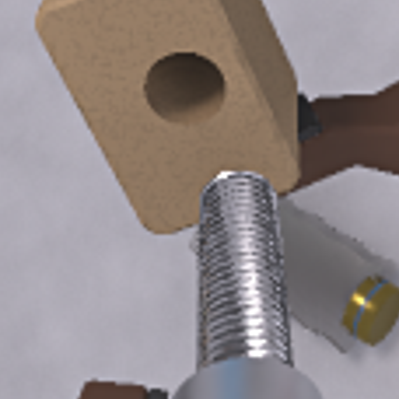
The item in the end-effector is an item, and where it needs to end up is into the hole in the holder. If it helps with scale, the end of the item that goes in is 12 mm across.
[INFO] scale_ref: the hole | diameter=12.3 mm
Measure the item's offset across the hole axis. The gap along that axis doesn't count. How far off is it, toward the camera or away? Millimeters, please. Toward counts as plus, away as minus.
-13.0 mm
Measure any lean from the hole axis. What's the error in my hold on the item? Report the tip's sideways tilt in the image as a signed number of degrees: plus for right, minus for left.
-3°
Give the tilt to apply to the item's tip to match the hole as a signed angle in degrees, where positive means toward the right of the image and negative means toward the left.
+3°
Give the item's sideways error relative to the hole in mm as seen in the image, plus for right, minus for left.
+9.6 mm
